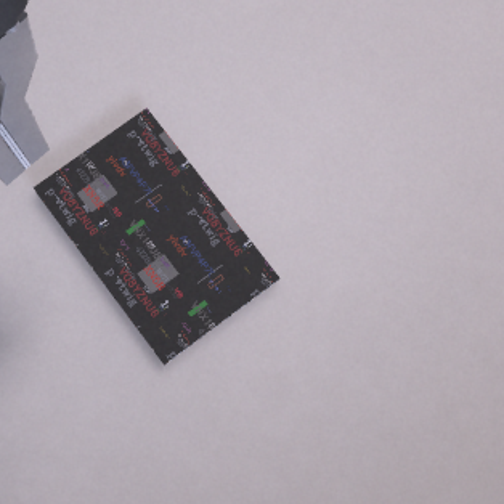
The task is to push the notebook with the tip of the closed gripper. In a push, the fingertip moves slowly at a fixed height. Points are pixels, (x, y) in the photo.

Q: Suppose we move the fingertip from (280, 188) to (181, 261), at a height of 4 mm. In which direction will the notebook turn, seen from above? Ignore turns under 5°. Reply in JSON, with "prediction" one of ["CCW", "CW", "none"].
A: {"prediction": "CW"}
